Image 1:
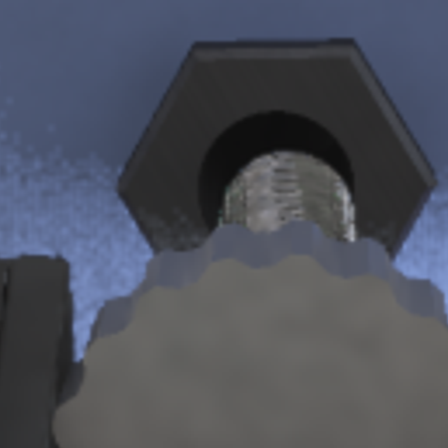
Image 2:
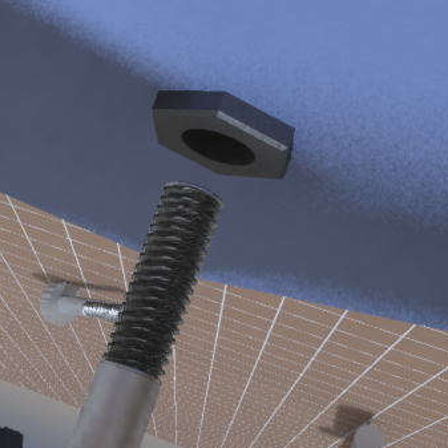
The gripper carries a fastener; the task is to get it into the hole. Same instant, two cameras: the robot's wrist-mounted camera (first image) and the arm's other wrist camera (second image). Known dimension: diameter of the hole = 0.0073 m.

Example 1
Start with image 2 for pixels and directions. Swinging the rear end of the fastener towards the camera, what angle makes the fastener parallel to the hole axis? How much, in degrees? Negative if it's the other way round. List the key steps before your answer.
If it were straight, the fastener would be seen about 71° from end-on
It's seen about 72° from end-on
Its rear end leans 72 - 71 = 1° further from the camera, so its tip points nearer to the camera
Answer: 1

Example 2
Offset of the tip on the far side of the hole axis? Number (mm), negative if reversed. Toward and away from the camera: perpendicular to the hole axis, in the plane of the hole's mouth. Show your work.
Image 2: tip at (194, 194), hole at (218, 147)
Image 1: tip at (287, 215), hole at (276, 188)
Let g be the gap along the axis, d the offset away from image 2's camera, and s the offset to the right in image 2
s ≈ -0.6 mm
In image 2 it looks 4.8 mm out along the axis: 0.93 g + 0.37 d = 4.8
In image 1 it looks 1.1 mm out along the axis: 0.23 g - 0.87 d + 0.43 s = 1.1
Solving: g = 5.2 mm, d = -0.2 mm
Answer: -0.2

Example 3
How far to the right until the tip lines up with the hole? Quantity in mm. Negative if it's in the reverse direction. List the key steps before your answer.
Tip at (194, 194), hole at (218, 147)
Gap along the axis ≈ 5.2 mm
Pushed straight in, it lands at (212, 144)
Its miss has a component of 6.0 px to the left
Scale that way ≈ 10.68 px/mm
Offset = 6.0 / 10.68 = 0.6 mm
Answer: 0.6
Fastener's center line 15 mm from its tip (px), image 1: (283, 310)
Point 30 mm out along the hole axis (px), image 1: (262, 390)
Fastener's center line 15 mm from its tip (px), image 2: (140, 345)
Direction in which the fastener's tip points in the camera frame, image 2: [0.35, -0.89, 0.28]
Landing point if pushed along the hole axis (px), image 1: (289, 188)
